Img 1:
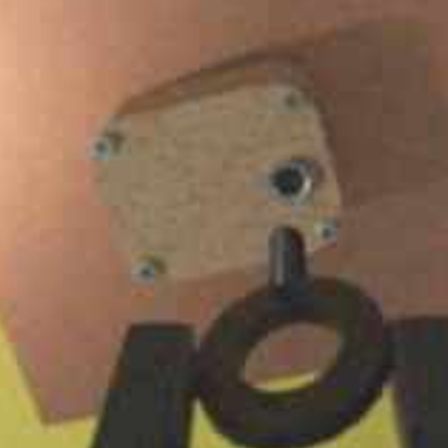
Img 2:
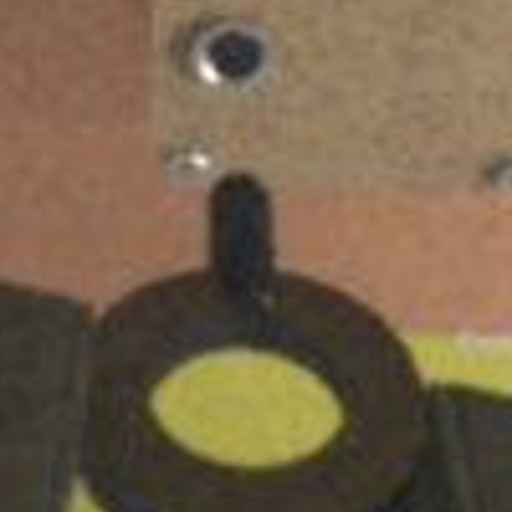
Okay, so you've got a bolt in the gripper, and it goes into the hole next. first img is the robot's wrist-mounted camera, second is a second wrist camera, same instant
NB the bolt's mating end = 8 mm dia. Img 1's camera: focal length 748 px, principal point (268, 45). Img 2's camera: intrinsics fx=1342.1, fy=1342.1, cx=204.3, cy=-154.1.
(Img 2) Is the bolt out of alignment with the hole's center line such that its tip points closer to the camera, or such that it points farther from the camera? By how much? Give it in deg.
7° farther

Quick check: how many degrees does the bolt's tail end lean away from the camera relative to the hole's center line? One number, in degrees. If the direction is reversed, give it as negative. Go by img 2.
-7

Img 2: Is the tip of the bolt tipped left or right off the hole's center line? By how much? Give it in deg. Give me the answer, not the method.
0°
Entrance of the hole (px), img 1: (289, 183)
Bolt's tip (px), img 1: (286, 239)
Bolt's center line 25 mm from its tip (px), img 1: (290, 321)
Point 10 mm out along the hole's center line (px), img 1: (288, 201)
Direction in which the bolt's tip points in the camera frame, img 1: [0.00, -0.38, 0.93]
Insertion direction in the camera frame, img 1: [0.04, -0.27, 0.96]
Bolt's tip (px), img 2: (239, 196)
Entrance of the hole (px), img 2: (234, 58)
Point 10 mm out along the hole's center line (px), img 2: (235, 105)
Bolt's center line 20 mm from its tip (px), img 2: (243, 310)
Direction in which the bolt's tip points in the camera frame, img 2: [0.00, -0.38, 0.93]
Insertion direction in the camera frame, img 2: [0.00, -0.49, 0.87]
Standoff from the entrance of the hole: 2.71 cm
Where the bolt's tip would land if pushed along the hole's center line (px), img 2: (234, 57)
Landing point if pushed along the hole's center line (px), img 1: (288, 183)

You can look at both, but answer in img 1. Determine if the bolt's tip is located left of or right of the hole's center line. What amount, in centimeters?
0.00 cm

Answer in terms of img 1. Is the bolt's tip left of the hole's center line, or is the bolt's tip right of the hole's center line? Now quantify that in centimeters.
0.00 cm
